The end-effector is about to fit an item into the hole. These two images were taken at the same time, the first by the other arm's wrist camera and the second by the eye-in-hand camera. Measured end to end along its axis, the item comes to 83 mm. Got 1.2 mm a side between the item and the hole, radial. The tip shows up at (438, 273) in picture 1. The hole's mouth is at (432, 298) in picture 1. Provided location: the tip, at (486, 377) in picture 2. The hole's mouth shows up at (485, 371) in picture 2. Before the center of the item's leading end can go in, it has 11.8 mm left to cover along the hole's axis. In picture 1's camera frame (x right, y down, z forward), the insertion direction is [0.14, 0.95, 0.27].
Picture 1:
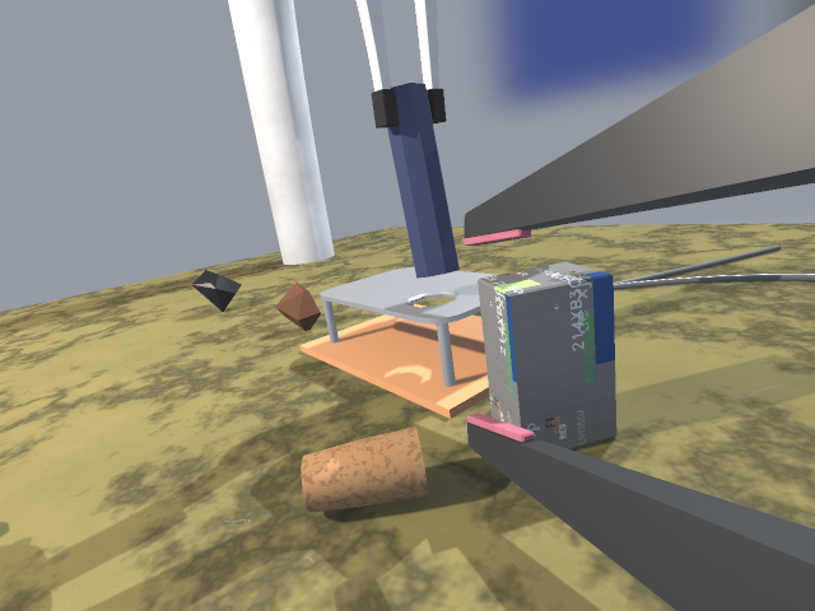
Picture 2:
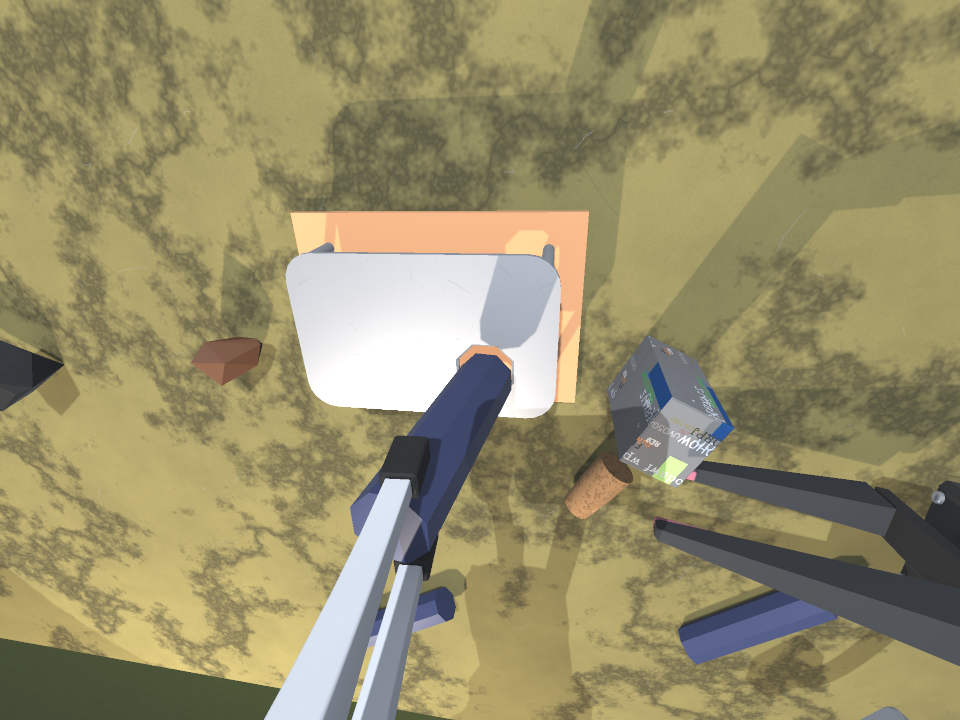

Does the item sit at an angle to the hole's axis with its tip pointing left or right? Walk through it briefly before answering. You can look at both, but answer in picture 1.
Tip at (438, 273)
50 mm back along its center line: (418, 166)
If it were straight, that would be at (424, 163)
The difference has a component of 6.5 px left
At about 2.22 px/mm, that's 6.5 / 2.22 = 2.9 mm
Its back end leans asin(2.9 / 50) = 3° that way, so its tip points right
Answer: right
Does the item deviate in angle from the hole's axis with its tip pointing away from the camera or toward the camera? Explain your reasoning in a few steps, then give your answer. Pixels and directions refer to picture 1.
If it were straight, the item would be seen about 78° from end-on
It's seen about 86° from end-on
Its back end leans 86 - 78 = 8° away from the camera, so its tip points toward the camera
Answer: toward
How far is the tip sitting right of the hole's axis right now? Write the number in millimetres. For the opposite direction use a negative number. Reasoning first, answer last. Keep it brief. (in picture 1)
Tip at (438, 273), hole at (432, 298)
Gap along the axis ≈ 11.8 mm
Pushed straight in, it lands at (441, 297)
Its miss has a component of 9.1 px right
Scale that way ≈ 2.09 px/mm
Offset = 9.1 / 2.09 = 4.4 mm
Answer: 4.4
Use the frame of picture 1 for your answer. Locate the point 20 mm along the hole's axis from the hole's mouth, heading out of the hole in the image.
(427, 257)
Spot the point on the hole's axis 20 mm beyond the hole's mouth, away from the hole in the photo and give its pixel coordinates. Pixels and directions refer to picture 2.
(477, 396)
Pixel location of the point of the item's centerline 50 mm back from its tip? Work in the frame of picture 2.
(439, 450)
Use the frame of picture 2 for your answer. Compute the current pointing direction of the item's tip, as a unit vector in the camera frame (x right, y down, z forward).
[0.29, -0.40, 0.87]
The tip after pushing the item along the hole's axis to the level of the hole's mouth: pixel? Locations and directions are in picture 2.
(490, 363)
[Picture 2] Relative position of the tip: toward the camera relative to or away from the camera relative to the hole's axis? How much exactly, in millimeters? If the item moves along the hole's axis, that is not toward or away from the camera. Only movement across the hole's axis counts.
toward, 4.2 mm
